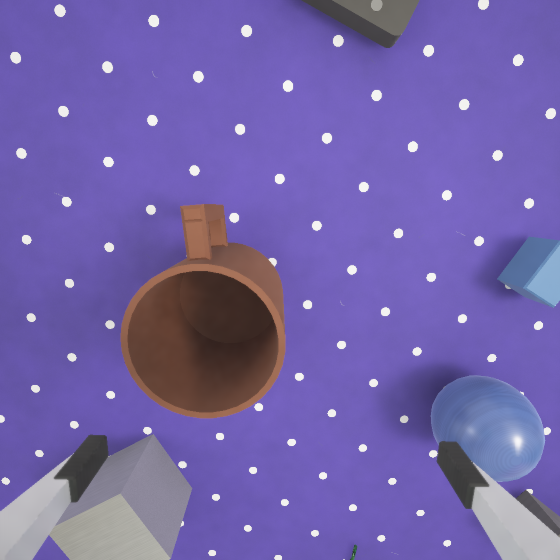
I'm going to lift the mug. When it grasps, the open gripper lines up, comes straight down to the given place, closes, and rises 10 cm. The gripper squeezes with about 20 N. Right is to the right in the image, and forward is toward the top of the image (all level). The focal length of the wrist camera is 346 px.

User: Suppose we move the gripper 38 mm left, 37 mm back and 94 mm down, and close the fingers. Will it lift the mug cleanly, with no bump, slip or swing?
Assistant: No.
